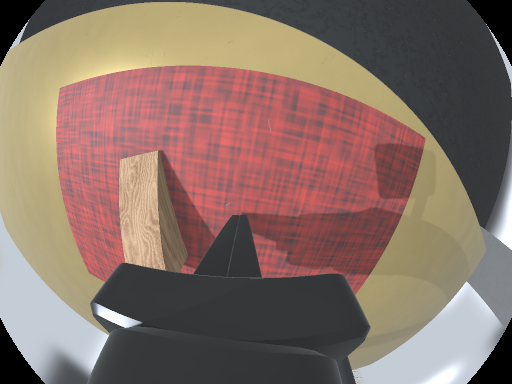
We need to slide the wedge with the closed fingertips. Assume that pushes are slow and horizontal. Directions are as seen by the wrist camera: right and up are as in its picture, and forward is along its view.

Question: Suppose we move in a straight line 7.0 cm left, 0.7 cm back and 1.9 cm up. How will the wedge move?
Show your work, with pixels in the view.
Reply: The push goes from (239, 222) to (148, 196).
In the view, it goes mostly left.
The center of mass is at (149, 233). Projected to the push's height, it's at (155, 227).
The push's line passes above the center of mass.
Pushing left, above the center of mass, turns it counterclockwise.
Answer: It slides, and turns counterclockwise by about 35° (seen from above).

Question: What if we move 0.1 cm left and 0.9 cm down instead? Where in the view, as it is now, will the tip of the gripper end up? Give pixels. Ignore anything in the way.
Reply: (238, 234)
